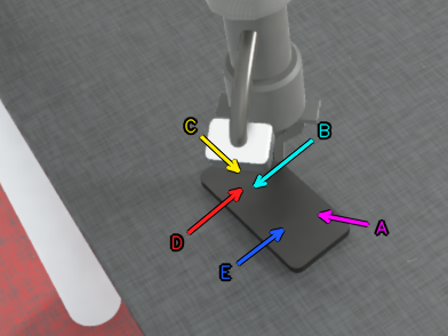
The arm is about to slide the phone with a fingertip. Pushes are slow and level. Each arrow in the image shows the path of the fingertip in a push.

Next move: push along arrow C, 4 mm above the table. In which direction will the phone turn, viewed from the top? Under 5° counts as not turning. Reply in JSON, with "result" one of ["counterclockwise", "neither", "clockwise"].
{"result": "neither"}
